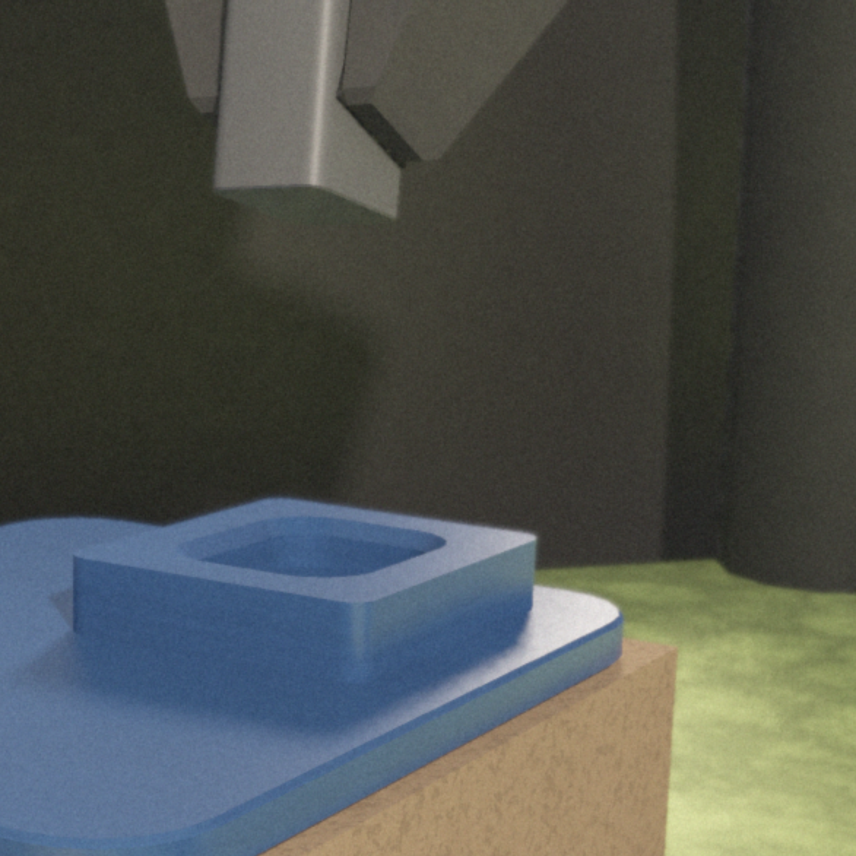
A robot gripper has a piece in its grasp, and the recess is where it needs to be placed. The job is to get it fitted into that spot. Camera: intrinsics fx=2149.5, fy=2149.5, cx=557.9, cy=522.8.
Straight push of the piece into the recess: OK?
No. Tilt the piece's rear end 2.8° left and 14.9° towards the camera, pivoting on its bottom. Then slide it straight in.
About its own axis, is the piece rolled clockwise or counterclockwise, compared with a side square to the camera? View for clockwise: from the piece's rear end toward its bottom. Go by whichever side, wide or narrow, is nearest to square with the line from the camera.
clockwise
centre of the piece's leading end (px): (306,206)
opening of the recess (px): (314,545)
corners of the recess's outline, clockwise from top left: (172,551), (295,515), (448,538), (334,578)
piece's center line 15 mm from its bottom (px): (316,66)
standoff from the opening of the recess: 37 mm
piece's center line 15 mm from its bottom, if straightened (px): (309,61)
